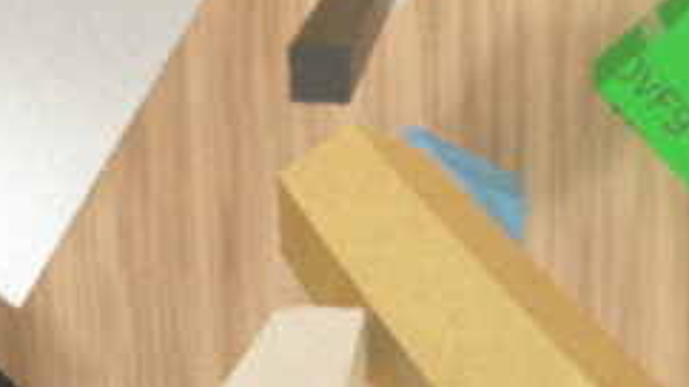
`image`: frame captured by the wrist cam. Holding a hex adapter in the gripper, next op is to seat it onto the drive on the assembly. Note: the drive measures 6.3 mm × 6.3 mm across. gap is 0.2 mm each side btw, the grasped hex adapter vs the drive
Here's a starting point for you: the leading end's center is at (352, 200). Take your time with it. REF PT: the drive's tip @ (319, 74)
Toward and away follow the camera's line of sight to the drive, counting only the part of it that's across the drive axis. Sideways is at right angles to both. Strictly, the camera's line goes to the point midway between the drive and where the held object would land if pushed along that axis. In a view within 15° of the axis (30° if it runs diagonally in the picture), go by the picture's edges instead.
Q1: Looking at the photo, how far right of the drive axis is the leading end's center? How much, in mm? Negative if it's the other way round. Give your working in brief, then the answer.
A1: Leading end at (352, 200), drive at (319, 74)
Gap along the axis ≈ 30.6 mm
Pushed straight on, it lands at (392, 88)
Its miss has a component of 72.3 px right
Scale that way ≈ 9.89 px/mm
Offset = 72.3 / 9.89 = 7.3 mm
So: +7.3
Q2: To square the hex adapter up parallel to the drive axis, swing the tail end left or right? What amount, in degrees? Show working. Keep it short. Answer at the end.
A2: Leading end at (352, 200)
20 mm back along its center line: (455, 327)
If it were straight, that would be at (313, 309)
The difference has a component of 139.7 px right
At about 14.77 px/mm, that's 139.7 / 14.77 = 9.5 mm
Its tail end leans asin(9.5 / 20) = 28° that way, so its leading end points left
So: 28° left
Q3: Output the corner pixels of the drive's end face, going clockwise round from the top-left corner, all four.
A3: (287, 43), (349, 45), (350, 105), (289, 102)
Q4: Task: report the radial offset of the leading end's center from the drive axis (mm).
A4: 7.5
